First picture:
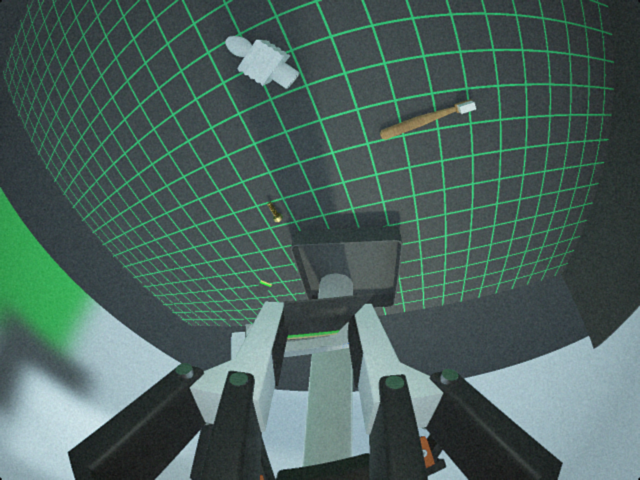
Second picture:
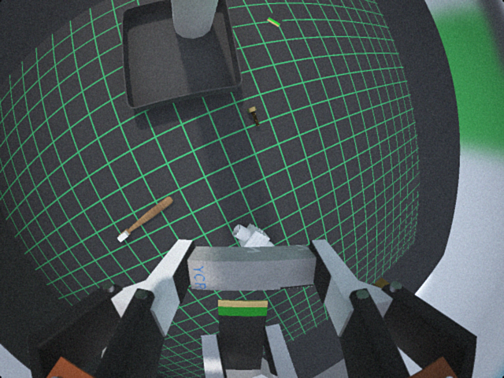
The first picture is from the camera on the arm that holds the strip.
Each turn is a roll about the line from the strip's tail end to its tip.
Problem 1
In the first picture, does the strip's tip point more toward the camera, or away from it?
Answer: away

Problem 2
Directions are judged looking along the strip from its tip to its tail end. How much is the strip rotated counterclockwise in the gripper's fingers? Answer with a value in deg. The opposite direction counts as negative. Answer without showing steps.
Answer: -9

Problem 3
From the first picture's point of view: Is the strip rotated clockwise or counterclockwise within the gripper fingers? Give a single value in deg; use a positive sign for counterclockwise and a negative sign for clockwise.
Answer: 9
